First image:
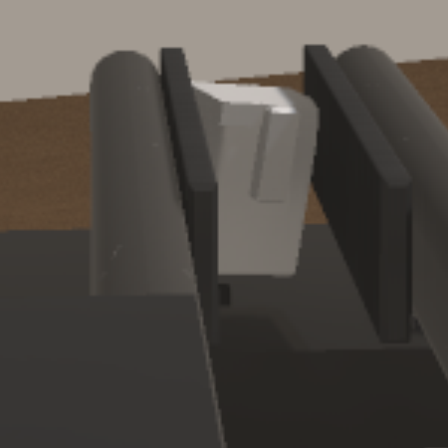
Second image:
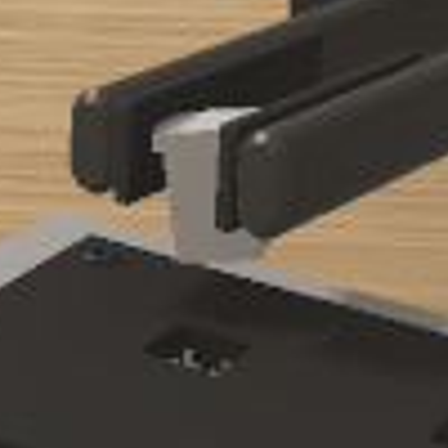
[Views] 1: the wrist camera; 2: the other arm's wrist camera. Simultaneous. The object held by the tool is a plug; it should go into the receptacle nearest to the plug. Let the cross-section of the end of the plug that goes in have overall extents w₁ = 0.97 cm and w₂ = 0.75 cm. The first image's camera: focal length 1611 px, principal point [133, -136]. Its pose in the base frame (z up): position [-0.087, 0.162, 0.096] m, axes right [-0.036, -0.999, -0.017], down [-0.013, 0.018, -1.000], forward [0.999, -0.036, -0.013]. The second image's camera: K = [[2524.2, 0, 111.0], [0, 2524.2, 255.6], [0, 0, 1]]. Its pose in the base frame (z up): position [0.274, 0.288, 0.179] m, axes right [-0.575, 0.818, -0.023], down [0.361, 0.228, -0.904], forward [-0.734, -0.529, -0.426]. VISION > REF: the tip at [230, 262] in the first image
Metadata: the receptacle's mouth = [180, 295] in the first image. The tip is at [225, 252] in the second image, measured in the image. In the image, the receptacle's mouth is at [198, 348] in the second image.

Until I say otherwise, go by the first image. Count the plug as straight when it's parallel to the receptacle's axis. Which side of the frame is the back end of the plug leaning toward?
Right
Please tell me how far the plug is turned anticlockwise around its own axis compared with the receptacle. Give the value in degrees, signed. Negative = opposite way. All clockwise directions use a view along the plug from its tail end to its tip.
23
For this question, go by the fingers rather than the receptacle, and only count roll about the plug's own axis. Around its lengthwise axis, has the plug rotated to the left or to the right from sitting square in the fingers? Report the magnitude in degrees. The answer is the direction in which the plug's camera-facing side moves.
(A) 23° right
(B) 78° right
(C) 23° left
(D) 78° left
A
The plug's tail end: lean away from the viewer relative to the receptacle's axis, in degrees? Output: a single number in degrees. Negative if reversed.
-2
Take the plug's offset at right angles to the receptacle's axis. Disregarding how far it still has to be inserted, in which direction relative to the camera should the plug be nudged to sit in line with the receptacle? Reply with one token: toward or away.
away
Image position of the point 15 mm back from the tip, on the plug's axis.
[256, 99]
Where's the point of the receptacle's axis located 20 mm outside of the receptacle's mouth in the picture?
[176, 90]
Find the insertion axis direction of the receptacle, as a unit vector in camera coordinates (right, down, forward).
[0.02, 1.00, 0.01]
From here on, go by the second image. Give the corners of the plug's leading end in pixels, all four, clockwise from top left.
[189, 244], [272, 238], [261, 260], [176, 265]
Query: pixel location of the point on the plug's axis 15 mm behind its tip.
[208, 124]
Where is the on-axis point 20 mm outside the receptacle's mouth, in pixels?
[196, 181]
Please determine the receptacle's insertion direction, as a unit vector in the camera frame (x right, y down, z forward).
[0.02, 0.90, 0.43]
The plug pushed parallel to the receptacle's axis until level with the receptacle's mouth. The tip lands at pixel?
[225, 300]
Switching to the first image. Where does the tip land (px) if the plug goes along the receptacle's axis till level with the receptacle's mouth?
[231, 329]
